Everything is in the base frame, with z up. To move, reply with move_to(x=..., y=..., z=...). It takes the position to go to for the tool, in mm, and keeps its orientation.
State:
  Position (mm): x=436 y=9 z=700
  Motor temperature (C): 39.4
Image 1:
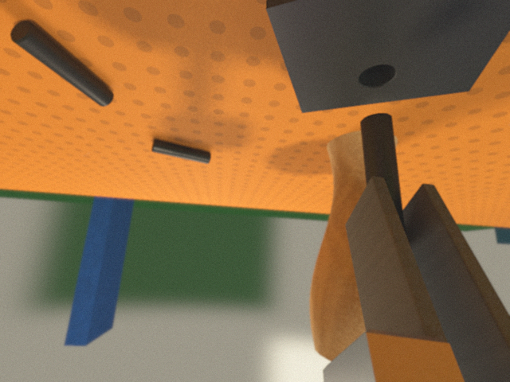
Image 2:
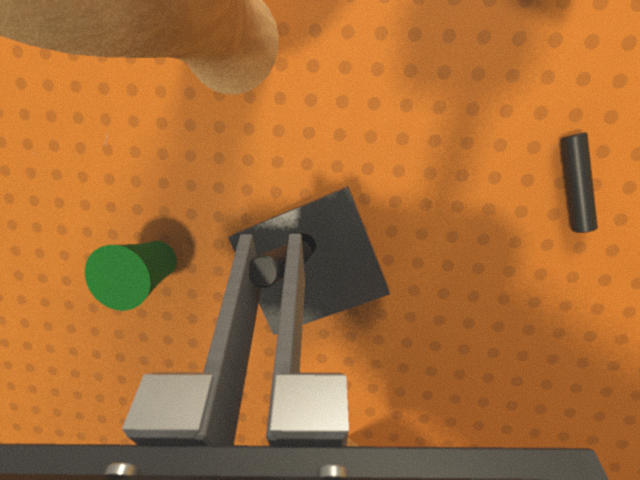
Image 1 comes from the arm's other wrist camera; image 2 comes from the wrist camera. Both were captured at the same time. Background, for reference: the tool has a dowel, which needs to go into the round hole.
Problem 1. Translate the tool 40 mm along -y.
move_to(x=436, y=-31, z=700)
